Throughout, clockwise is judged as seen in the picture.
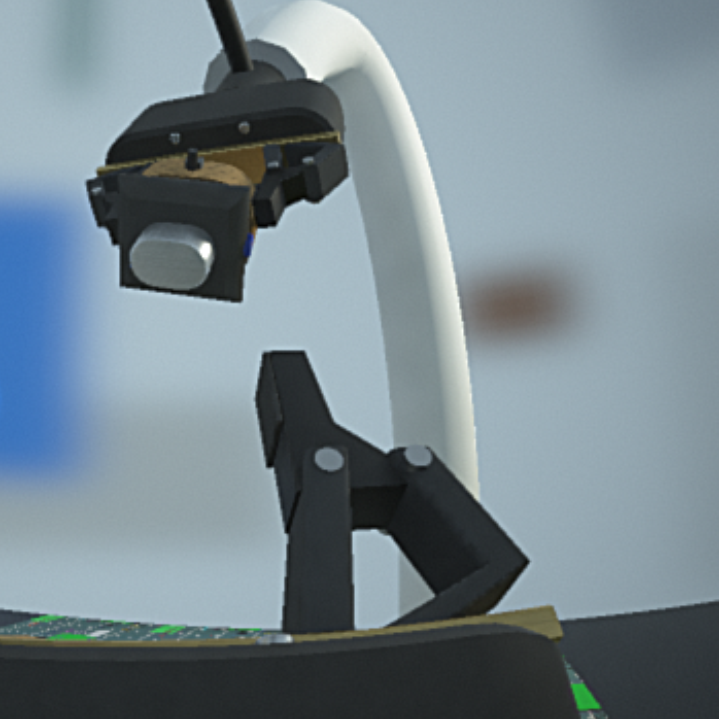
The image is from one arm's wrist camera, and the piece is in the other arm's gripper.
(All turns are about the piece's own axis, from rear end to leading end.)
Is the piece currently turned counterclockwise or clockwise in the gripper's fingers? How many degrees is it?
Clockwise, 15°
